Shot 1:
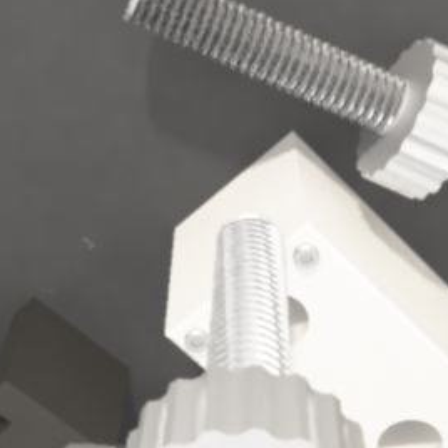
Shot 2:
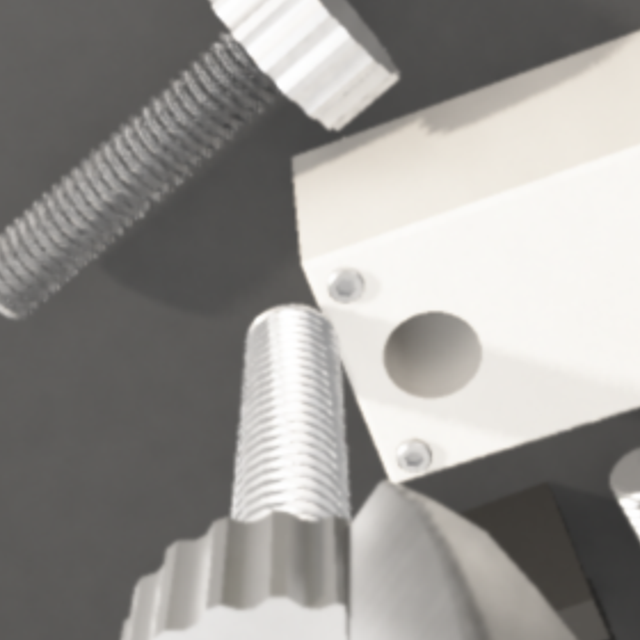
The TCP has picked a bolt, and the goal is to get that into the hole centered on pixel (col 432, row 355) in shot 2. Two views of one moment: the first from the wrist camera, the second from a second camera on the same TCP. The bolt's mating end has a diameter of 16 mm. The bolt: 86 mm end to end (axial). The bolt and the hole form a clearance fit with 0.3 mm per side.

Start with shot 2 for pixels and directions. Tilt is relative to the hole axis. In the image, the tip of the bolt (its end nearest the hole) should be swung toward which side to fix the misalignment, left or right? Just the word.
left
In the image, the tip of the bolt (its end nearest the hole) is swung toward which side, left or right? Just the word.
right
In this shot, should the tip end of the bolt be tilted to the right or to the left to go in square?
It should be tilted to the left.
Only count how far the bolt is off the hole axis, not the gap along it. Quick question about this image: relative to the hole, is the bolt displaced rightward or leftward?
It's displaced leftward.
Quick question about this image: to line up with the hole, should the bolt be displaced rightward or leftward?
It should be displaced rightward.
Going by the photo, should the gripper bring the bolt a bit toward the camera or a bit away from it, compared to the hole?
A bit away from the camera, 7.3 mm.
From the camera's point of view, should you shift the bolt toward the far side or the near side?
The far side
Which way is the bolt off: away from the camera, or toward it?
toward
